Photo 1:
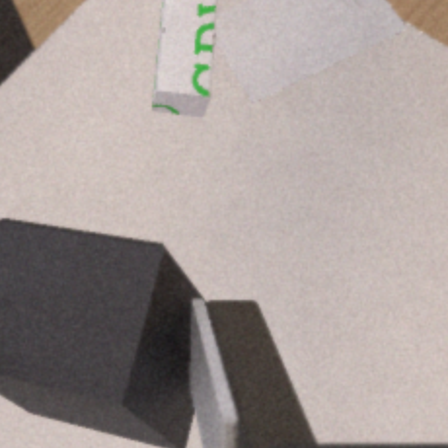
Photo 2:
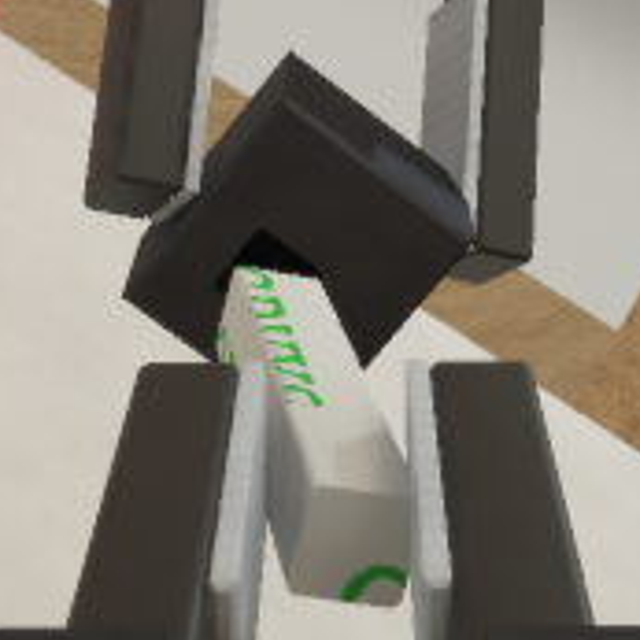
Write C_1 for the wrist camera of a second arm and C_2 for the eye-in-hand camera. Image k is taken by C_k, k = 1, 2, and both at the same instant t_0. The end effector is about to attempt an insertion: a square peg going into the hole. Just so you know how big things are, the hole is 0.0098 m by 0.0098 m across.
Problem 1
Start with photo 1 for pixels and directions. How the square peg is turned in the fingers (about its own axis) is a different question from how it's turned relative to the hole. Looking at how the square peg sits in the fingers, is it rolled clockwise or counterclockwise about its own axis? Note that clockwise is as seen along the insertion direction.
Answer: clockwise

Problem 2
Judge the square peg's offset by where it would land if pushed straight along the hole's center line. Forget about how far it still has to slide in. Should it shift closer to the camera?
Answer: No

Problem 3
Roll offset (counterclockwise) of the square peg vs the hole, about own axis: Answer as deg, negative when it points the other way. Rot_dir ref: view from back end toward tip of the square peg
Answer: +24

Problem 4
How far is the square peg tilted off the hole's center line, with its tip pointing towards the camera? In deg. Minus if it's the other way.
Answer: -2

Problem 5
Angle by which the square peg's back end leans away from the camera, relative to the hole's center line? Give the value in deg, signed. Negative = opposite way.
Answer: -2

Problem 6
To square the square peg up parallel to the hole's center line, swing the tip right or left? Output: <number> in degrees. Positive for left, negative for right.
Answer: +10
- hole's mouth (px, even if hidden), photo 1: (129, 274)
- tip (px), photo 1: (180, 104)
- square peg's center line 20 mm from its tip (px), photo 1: (189, 3)
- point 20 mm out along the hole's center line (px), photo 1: (160, 167)
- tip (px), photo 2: (268, 315)
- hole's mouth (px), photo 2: (268, 280)
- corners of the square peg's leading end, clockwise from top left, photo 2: (234, 265), (323, 280), (302, 365), (214, 350)
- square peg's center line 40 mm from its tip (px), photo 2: (336, 494)
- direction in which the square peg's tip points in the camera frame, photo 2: [-0.16, -0.25, 0.95]
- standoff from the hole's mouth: 29.6 mm
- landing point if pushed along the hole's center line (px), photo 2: (279, 225)
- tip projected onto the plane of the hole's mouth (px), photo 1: (135, 263)
